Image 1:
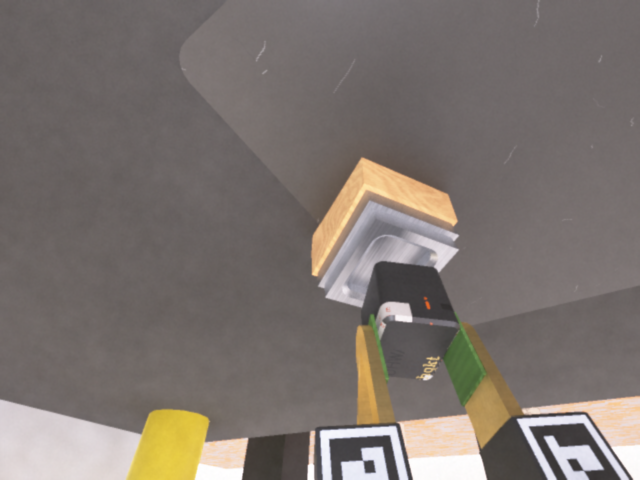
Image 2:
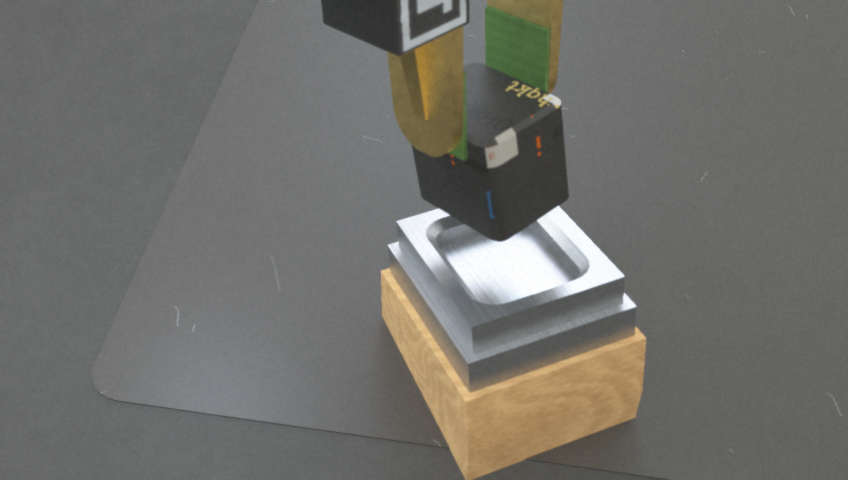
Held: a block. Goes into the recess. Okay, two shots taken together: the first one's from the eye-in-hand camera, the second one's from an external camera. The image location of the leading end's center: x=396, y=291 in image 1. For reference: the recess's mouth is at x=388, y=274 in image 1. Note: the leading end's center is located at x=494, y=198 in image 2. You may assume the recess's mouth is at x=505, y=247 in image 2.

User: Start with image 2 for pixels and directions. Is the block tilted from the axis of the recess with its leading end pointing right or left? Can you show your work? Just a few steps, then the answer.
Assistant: Leading end at x=494, y=198
20 mm back along its center line: x=483, y=118
If it were straight, that would be at x=491, y=116
The difference has a component of 8.3 px left
At about 5.04 px/mm, that's 8.3 / 5.04 = 1.6 mm
Its tail end leans asin(1.6 / 20) = 5° that way, so its leading end points right
Final answer: right
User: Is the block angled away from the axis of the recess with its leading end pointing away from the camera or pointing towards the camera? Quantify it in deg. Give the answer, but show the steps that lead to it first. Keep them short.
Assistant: Leading end at x=494, y=198
20 mm back along its center line: x=483, y=118
If it were straight, that would be at x=491, y=116
The difference has a component of 1.6 px towards the camera
At about 2.57 px/mm, that's 1.6 / 2.57 = 0.6 mm
Its tail end leans asin(0.6 / 20) = 2° that way, so its leading end points away from the camera
Final answer: away, 2°
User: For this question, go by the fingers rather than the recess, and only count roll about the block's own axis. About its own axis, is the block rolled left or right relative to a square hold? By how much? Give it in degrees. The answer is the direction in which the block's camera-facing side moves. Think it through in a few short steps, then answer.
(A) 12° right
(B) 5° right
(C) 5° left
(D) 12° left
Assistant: Across its leading end, its midline runs from x=460, y=220 to x=527, y=177
Square in the fingers, that would run from x=463, y=221 to x=524, y=176
So it's rolled about 5° left
Final answer: C
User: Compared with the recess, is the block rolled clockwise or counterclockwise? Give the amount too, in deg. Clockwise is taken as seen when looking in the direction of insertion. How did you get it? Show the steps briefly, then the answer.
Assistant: Across its leading end, its midline runs from x=460, y=220 to x=527, y=177
Matched to the recess, that would run from x=452, y=214 to x=534, y=183
So it's rolled about 17° counterclockwise
Final answer: counterclockwise, 17°
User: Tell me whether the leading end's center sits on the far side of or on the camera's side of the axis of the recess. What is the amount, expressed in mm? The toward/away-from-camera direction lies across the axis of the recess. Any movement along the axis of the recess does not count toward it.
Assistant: far side, 1.8 mm
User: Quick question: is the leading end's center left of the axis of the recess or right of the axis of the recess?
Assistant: left
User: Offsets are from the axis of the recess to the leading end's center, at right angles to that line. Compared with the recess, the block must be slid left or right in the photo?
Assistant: Right
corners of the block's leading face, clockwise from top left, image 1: x=377, y=260, x=435, y=267, x=413, y=319, x=362, y=313
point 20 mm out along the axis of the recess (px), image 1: x=401, y=316
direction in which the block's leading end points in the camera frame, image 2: [0.15, 0.78, 0.61]
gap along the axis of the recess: 11.6 mm
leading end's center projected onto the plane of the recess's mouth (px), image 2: x=495, y=242
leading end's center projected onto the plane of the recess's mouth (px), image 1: x=389, y=269
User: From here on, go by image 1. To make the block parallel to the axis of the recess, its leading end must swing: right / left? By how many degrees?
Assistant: left, 3°
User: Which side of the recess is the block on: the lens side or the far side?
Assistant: the lens side
